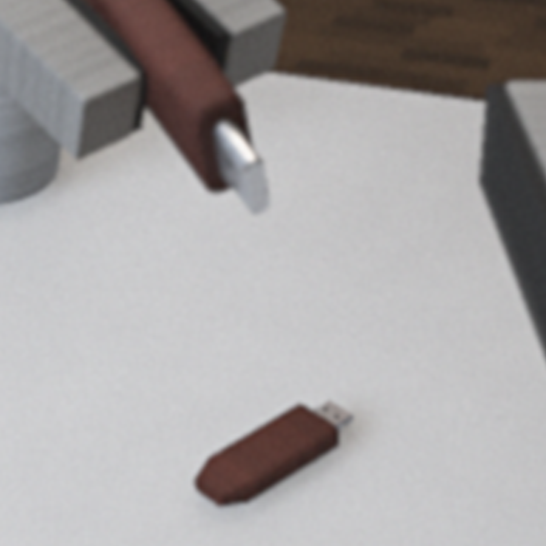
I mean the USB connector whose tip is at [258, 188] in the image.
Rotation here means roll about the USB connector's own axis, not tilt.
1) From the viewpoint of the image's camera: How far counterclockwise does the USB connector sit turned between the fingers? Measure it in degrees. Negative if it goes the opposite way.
13
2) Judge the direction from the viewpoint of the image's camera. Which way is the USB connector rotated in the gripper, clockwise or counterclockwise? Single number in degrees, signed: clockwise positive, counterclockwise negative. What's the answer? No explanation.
-13
